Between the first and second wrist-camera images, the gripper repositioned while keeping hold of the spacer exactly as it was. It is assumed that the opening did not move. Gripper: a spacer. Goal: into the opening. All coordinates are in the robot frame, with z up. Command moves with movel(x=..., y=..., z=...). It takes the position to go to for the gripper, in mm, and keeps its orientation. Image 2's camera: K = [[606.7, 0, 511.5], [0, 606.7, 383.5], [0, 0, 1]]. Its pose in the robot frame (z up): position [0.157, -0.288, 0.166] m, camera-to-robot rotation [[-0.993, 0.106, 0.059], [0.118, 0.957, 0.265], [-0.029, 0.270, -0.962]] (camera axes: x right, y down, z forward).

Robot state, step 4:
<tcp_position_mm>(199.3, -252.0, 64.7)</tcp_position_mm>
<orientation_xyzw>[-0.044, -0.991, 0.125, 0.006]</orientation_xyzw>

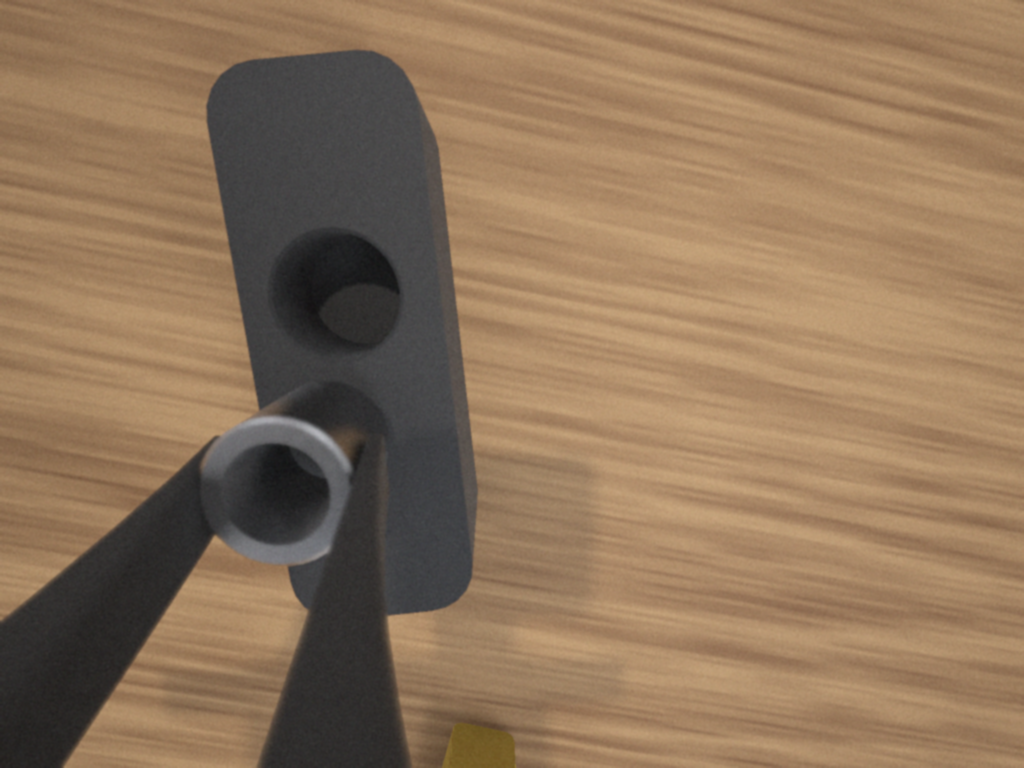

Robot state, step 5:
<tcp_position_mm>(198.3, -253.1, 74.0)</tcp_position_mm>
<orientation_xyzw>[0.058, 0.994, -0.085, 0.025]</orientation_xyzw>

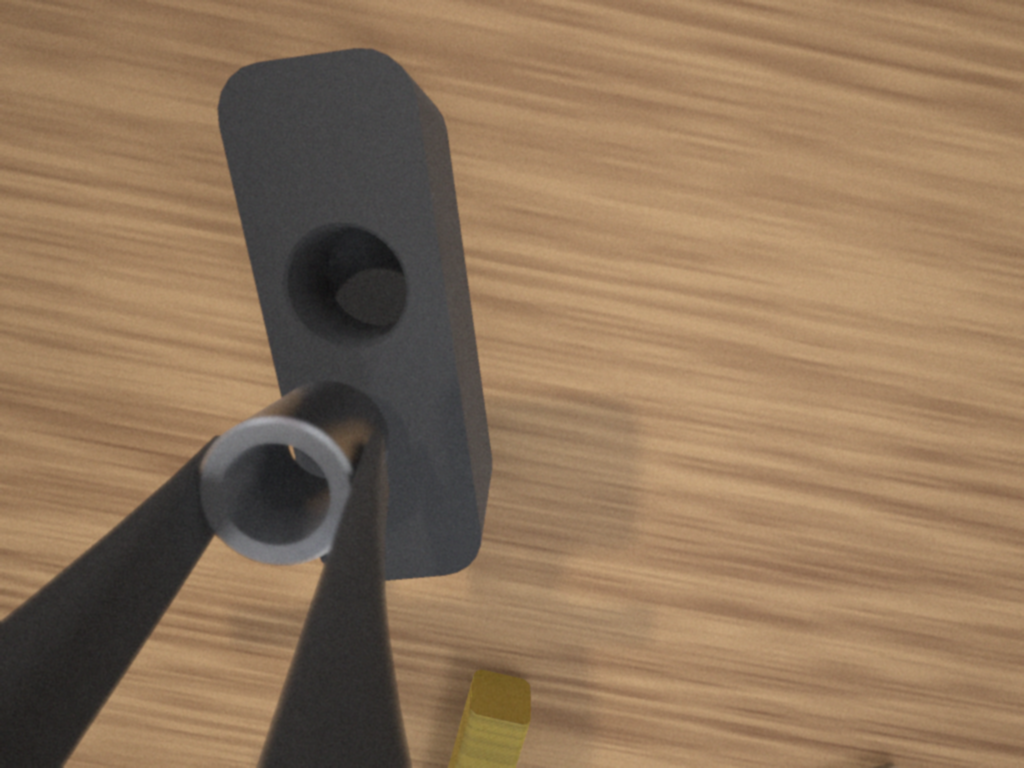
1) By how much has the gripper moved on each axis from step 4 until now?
(-1.0, -1.1, 9.3)

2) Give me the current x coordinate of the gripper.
198.3
